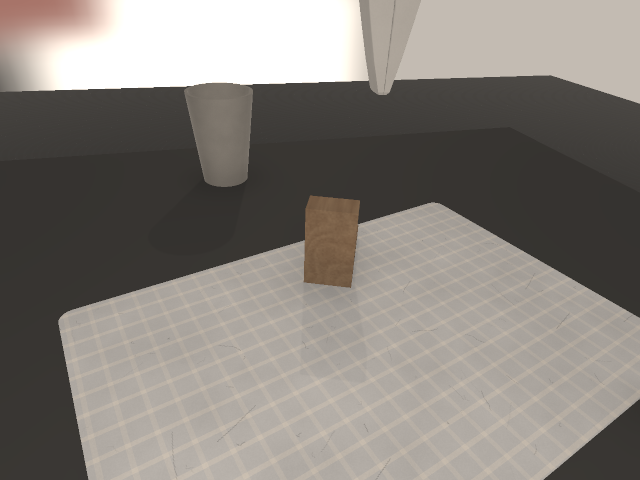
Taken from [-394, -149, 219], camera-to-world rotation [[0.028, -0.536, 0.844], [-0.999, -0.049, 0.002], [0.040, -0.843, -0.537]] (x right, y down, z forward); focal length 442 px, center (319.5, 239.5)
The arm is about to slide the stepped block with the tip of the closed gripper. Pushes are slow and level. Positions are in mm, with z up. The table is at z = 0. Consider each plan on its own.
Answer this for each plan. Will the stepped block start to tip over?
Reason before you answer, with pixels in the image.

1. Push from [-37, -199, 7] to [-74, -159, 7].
Center of mass: [332, 243]
Path: [374, 229] to [332, 248]
The push is 7 mm up, and the edge of the base is 22 mm past the center of mass.
Tipping takes table friction over about 3.1, and most tables have less.
Answer: No.

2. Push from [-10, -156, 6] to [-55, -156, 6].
Center of mass: [332, 243]
Path: [328, 214] to [328, 238]
The push is 6 mm up, and the edge of the base is 24 mm past the center of mass.
Tipping takes table friction over about 4.0, and most tables have less.
Answer: No.

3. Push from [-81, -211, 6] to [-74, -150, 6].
Center of mass: [332, 243]
Path: [392, 257] to [322, 250]
The push is 6 mm up, and the edge of the base is 22 mm past the center of mass.
Tipping takes table friction over about 3.7, and most tables have less.
Answer: No.

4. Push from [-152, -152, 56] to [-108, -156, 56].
Center of mass: [332, 243]
Path: [324, 251] to [331, 219]
The push is 56 mm up, and the edge of the base is 58 mm past the center of mass.
Tipping takes table friction over about 1.0, and most tables have less.
Answer: No.
